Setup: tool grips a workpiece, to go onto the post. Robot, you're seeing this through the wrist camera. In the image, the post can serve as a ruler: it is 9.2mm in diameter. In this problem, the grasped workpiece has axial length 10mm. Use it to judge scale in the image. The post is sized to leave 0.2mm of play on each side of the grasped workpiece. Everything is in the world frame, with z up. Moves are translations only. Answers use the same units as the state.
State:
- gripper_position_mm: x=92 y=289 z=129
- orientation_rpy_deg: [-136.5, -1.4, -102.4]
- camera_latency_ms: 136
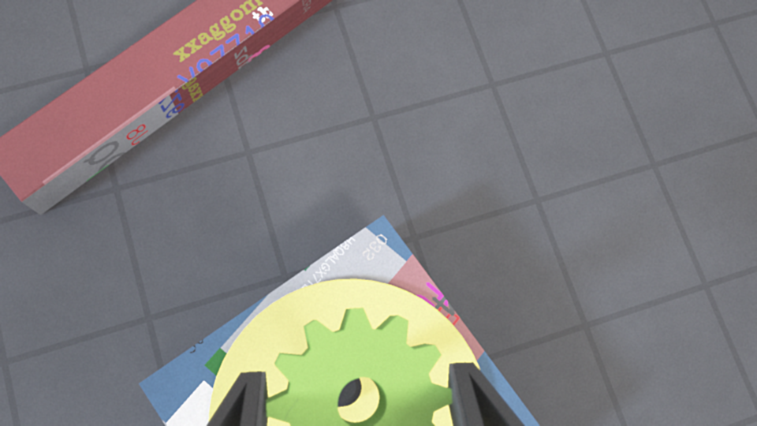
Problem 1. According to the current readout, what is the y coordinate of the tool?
289

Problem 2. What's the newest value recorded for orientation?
[-136.5, -1.4, -102.4]

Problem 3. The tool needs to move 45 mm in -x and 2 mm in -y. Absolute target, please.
x=47 y=287 z=129
